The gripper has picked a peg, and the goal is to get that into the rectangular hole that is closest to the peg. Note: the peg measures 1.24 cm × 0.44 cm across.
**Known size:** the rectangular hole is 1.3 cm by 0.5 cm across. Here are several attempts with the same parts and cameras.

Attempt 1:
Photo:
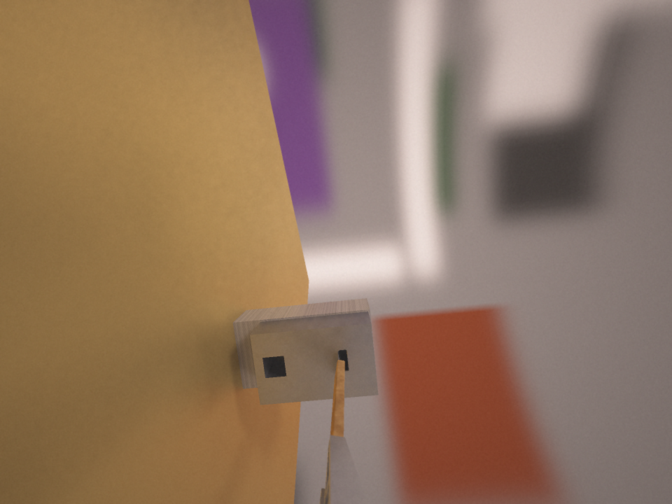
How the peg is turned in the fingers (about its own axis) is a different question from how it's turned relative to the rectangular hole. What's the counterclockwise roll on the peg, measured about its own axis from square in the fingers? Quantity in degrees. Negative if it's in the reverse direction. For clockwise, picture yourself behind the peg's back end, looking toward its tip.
0
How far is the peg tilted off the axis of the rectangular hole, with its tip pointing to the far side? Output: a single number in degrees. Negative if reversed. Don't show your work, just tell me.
-1
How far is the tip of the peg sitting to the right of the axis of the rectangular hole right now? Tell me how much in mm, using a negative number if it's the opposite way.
-2.2
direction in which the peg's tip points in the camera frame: [0.04, -0.13, 0.99]

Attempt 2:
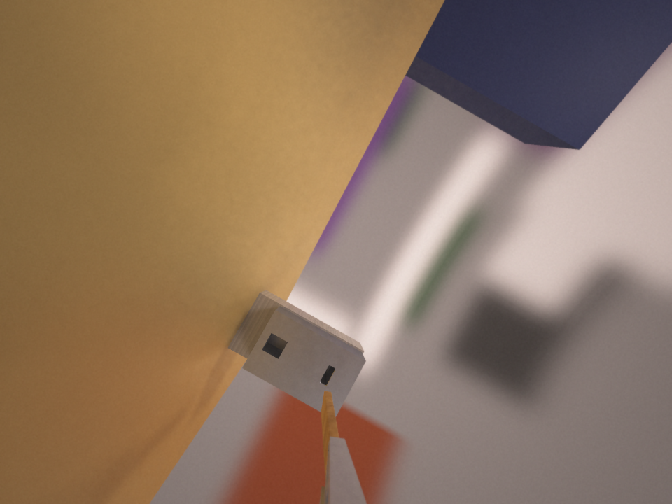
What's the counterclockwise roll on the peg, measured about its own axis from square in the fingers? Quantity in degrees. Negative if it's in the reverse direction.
0
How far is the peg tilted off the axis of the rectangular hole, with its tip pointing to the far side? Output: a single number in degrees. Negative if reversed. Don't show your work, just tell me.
3
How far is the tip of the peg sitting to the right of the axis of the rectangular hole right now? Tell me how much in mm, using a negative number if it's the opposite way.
-1.4
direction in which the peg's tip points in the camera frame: [-0.08, 0.11, 0.99]
